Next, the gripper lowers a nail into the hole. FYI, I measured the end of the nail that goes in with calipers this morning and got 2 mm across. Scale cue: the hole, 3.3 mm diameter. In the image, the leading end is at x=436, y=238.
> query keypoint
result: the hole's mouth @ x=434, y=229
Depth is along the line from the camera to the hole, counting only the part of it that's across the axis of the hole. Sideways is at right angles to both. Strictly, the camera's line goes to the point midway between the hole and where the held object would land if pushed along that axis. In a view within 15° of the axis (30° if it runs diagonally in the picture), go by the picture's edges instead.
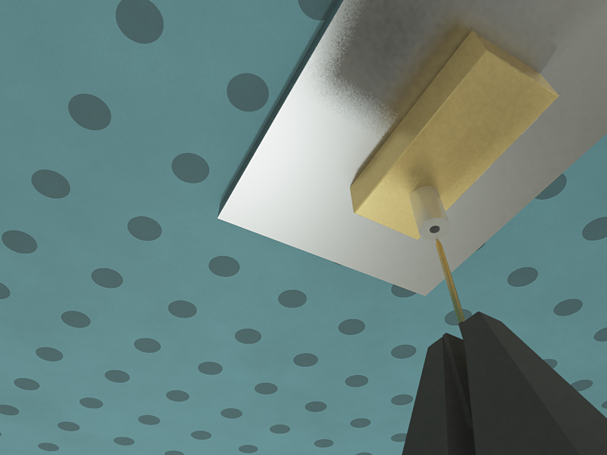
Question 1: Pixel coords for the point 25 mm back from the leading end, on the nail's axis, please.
x=457, y=305
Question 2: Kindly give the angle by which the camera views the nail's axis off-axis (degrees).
48°
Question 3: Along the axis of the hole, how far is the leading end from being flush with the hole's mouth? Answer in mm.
4.4 mm
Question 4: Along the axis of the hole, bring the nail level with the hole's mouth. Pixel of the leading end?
x=433, y=228
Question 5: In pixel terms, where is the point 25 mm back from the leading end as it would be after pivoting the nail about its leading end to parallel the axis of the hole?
x=457, y=303
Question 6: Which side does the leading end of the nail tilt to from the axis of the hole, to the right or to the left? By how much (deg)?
Right, 1°
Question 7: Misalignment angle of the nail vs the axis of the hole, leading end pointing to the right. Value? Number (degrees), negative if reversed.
1
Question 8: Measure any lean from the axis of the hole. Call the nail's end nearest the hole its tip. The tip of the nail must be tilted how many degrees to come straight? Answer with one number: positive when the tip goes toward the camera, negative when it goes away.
-2°
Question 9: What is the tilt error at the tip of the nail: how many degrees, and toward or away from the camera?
2° toward the camera
